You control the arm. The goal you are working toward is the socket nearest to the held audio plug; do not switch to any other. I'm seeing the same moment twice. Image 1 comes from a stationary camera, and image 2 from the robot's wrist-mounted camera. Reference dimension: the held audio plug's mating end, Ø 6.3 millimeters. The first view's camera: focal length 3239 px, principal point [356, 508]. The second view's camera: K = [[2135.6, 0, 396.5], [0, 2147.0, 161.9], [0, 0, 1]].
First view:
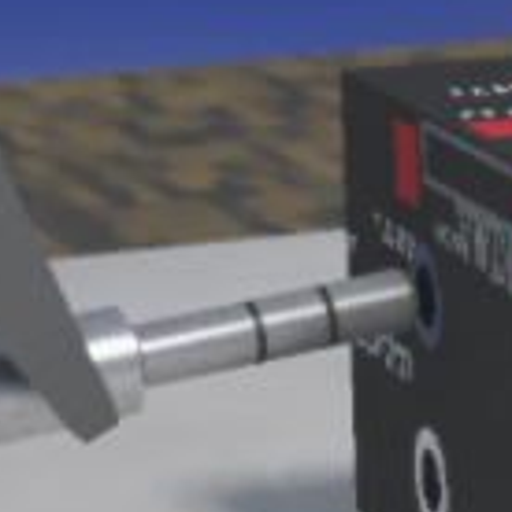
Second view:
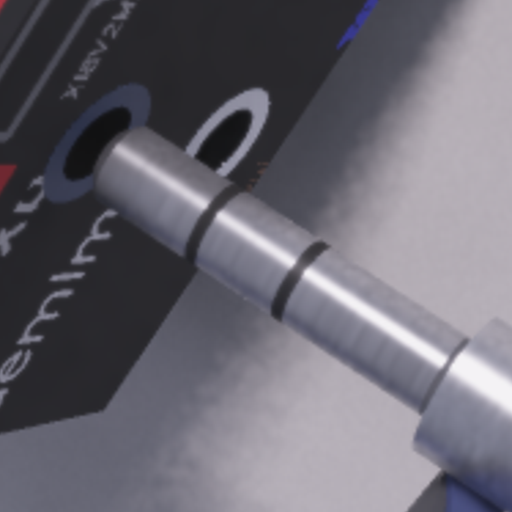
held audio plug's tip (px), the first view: [410, 297]
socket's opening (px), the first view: [425, 296]
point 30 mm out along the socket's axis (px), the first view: [130, 325]
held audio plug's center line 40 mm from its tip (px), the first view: [26, 382]
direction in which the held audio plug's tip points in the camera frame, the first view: [0.92, -0.22, 0.31]
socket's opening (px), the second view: [97, 143]
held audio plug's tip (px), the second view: [112, 157]
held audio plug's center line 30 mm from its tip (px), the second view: [456, 383]
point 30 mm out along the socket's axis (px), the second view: [403, 409]
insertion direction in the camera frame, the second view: [-0.74, -0.60, 0.31]
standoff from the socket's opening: 1.6 mm
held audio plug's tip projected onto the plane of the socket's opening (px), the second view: [96, 143]
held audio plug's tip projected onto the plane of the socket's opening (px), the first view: [425, 296]

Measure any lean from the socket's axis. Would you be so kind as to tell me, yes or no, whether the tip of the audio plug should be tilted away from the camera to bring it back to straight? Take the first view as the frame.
No

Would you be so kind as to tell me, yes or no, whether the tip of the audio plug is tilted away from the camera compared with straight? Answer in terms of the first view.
Yes

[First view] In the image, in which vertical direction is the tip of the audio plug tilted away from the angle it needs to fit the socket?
Up

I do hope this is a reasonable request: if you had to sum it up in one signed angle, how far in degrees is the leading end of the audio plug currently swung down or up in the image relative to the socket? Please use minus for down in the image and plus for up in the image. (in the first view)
+6°

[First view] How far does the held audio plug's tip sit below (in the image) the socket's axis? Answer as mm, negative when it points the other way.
0.0

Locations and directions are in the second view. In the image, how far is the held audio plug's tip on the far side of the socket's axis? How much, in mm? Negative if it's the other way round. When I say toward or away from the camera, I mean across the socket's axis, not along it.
0.0
